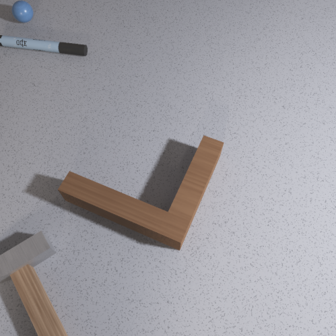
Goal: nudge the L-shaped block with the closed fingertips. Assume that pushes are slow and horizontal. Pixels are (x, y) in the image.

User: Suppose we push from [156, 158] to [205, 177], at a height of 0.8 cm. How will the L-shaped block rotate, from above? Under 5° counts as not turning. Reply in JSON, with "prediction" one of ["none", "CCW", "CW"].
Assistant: {"prediction": "CW"}
